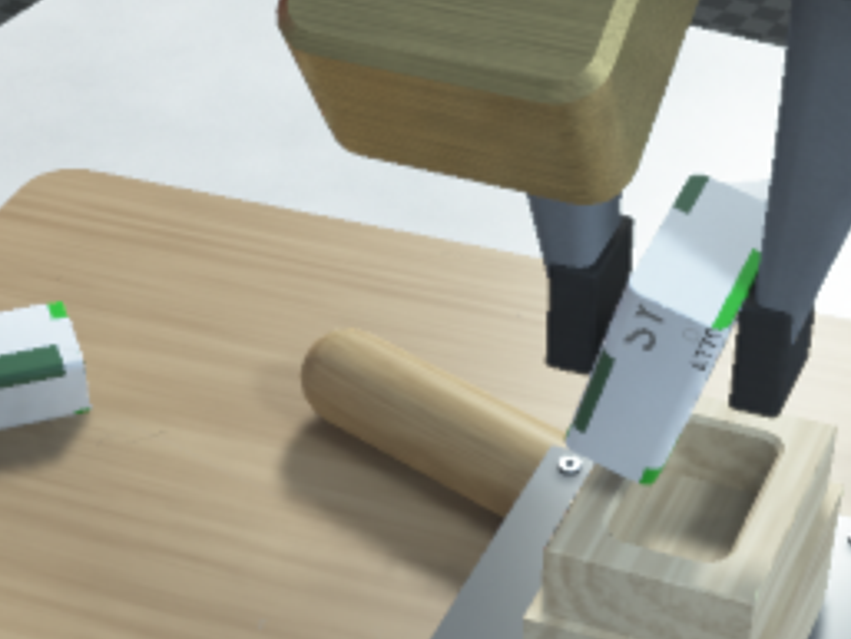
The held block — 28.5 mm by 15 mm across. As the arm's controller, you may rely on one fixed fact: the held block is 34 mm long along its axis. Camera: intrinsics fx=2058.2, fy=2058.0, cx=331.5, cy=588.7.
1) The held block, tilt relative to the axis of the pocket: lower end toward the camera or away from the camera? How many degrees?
Away, 10 deg

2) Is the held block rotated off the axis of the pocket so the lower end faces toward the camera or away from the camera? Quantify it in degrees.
Away, 10 deg

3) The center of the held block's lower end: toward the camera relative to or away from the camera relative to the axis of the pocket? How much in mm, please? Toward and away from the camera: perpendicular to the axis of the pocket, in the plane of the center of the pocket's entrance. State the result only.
Away, 8 mm

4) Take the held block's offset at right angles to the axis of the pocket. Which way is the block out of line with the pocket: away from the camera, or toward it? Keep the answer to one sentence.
It is out of line away from the camera.

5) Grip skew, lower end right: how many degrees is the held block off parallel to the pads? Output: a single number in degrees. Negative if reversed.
-16

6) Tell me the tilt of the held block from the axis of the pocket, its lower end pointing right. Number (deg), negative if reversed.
-14

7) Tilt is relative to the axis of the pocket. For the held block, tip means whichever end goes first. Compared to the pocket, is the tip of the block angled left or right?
Left.
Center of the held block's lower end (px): [638, 407]
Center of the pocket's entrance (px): [695, 484]
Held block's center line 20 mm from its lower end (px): [678, 316]
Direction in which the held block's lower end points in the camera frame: [-0.17, 0.58, 0.80]
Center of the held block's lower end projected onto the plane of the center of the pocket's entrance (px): [635, 446]
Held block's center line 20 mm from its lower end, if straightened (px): [646, 295]
